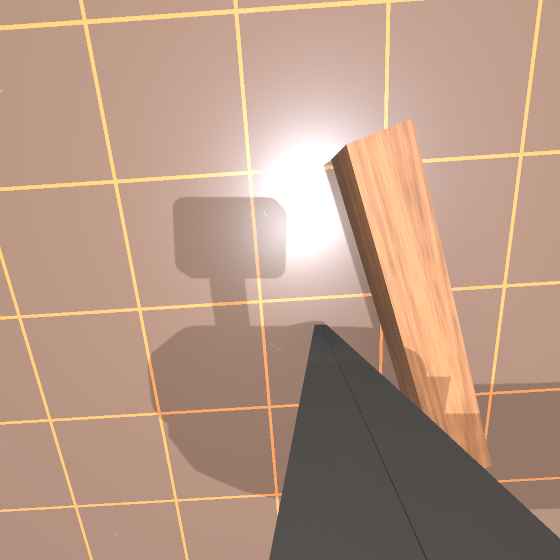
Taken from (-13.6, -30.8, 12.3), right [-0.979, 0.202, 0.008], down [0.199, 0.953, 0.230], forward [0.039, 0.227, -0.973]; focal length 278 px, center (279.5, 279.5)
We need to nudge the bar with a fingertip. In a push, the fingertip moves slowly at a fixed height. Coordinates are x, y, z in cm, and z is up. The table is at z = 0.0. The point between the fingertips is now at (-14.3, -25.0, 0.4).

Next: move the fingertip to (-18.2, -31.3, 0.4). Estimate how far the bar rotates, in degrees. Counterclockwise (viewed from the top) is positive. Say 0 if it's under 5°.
-16
